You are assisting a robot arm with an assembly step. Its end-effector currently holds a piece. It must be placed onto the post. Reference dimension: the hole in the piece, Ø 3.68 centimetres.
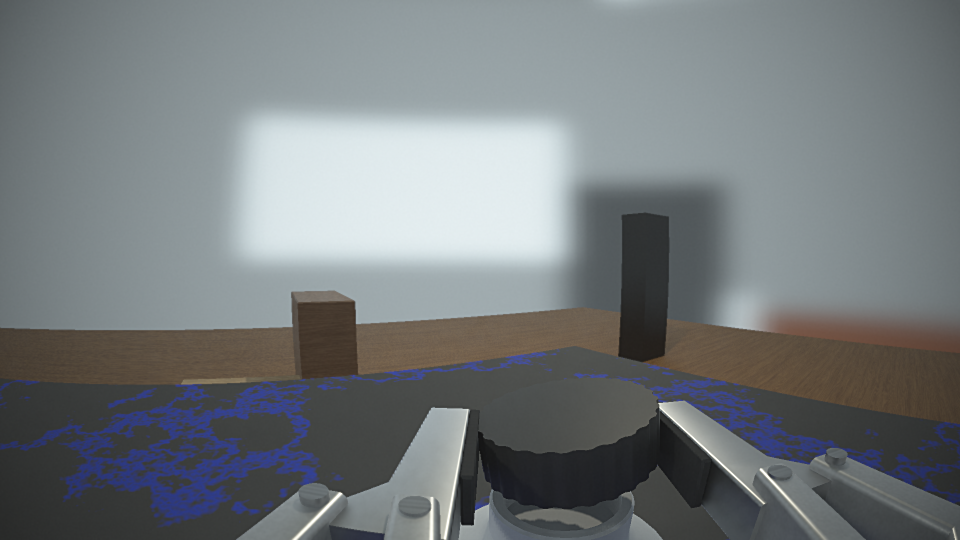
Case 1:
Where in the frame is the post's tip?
(562, 494)
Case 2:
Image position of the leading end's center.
(570, 457)
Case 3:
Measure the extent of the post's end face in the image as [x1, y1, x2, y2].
[492, 462, 631, 537]
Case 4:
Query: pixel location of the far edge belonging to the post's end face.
(566, 462)
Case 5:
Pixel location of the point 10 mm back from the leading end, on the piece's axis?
(568, 420)
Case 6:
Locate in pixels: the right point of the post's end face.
(631, 497)
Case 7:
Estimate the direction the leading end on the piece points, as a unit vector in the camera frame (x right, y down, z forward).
[0.14, 0.99, 0.03]
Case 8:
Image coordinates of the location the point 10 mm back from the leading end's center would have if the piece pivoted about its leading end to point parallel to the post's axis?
(574, 419)
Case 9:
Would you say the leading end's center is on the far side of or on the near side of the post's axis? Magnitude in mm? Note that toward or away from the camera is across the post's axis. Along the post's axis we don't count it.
Far side, 0.6 mm
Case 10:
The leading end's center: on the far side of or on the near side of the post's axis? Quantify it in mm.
Far side, 0.6 mm
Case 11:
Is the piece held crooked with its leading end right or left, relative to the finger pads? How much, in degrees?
Right, 8°
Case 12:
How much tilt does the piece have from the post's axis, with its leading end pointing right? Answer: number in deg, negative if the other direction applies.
+8
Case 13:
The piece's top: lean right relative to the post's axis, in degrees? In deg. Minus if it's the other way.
-8
